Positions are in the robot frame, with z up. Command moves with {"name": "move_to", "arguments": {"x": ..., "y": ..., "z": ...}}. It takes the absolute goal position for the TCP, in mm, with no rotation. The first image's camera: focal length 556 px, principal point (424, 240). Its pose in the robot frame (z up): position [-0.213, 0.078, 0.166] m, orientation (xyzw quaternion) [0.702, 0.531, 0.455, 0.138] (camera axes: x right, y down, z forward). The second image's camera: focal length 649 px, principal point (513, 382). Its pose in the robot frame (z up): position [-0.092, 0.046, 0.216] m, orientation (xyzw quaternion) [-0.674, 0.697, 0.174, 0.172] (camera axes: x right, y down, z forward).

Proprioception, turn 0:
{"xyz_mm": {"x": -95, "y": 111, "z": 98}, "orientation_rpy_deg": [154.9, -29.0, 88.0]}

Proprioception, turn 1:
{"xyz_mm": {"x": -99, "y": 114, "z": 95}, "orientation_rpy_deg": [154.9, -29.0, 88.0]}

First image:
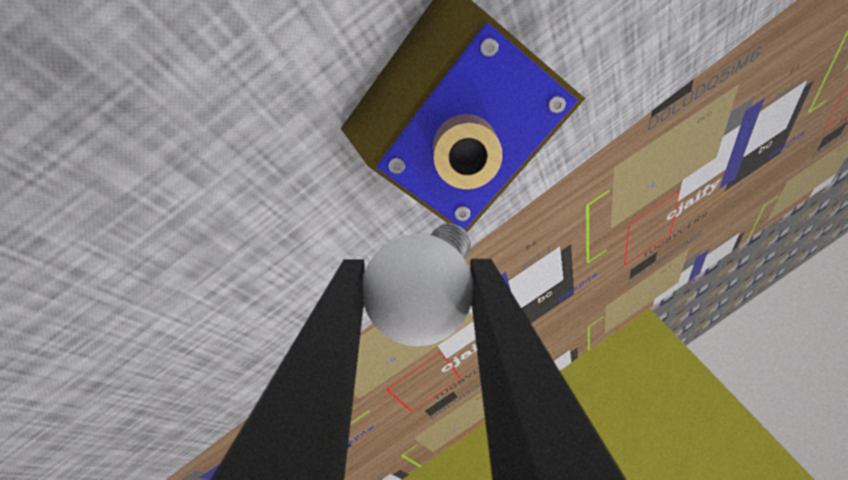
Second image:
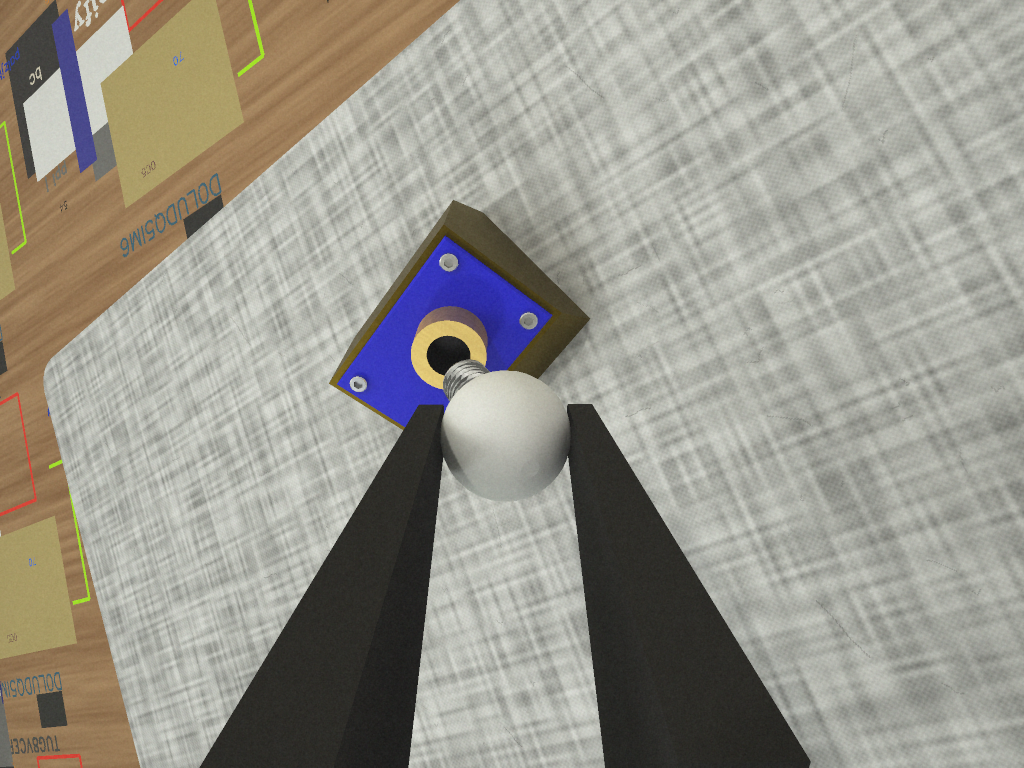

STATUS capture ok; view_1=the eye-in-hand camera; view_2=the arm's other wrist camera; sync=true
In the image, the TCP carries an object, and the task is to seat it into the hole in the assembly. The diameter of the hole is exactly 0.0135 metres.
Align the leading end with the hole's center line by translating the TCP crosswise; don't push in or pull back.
{"name": "move_to", "arguments": {"x": -109, "y": 124, "z": 94}}
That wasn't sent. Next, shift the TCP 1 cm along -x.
{"name": "move_to", "arguments": {"x": -109, "y": 114, "z": 95}}
